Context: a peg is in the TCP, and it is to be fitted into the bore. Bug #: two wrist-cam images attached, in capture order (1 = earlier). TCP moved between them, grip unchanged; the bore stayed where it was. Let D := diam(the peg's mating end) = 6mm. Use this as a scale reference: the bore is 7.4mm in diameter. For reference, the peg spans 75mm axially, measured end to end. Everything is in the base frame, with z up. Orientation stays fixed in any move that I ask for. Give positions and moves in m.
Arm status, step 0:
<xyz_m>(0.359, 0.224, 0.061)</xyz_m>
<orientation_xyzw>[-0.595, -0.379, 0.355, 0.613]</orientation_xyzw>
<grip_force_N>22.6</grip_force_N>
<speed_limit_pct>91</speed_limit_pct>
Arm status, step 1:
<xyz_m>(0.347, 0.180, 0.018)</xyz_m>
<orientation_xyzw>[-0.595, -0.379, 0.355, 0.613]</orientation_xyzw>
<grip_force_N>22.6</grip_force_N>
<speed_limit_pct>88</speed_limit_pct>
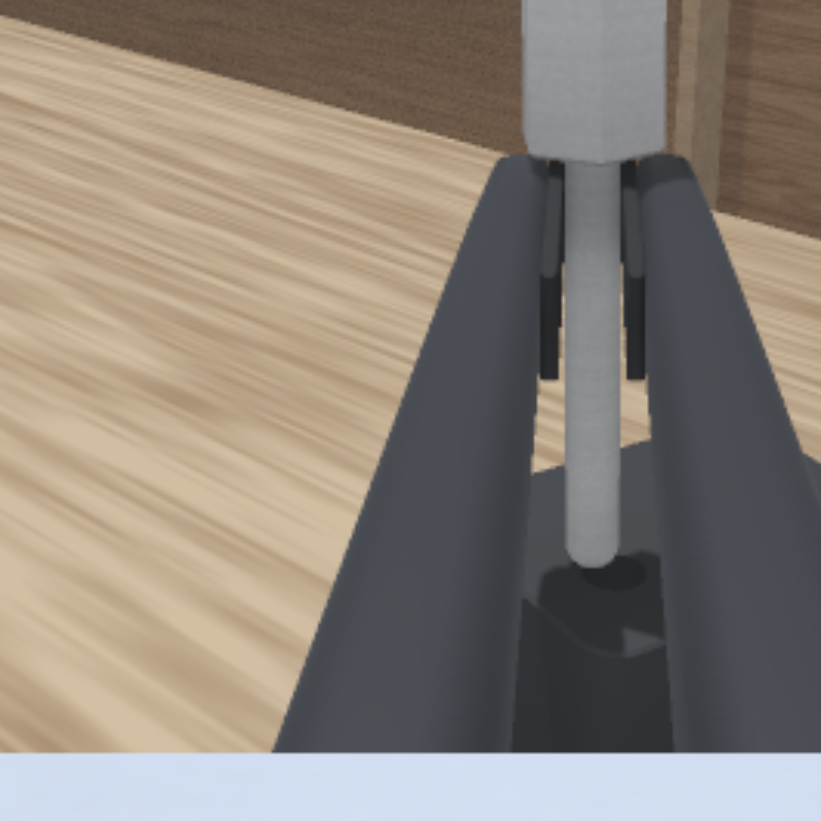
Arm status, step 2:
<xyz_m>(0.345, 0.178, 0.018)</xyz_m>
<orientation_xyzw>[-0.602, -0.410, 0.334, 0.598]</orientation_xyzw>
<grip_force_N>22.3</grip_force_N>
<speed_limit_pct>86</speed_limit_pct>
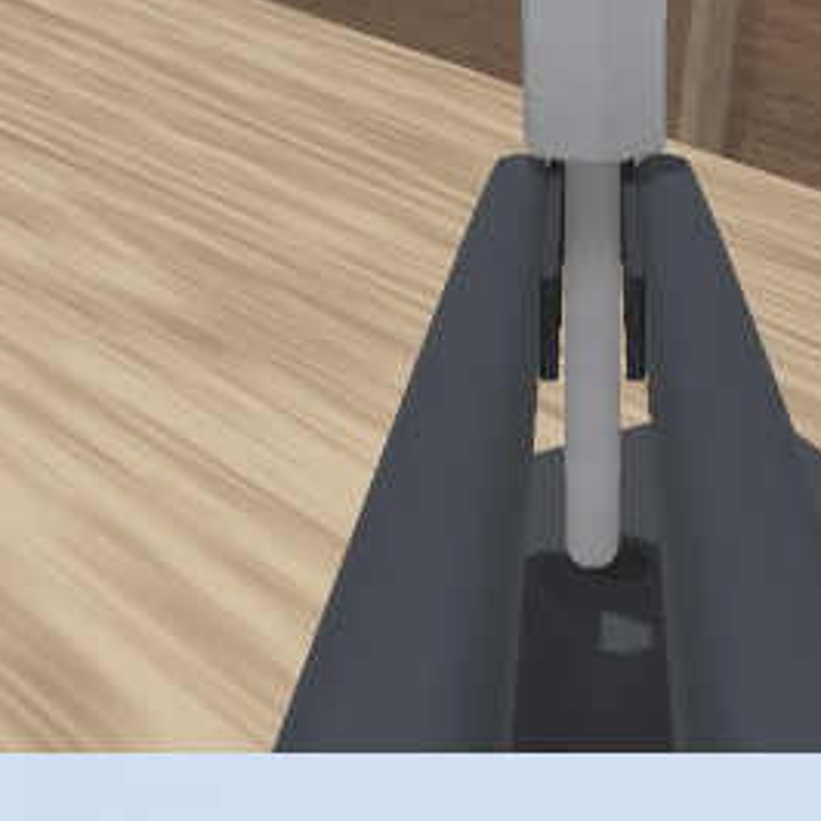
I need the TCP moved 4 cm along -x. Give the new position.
(0.305, 0.178, 0.018)
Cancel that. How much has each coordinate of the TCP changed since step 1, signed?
(-0.002, -0.002, 0.000)
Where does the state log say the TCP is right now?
(0.345, 0.178, 0.018)
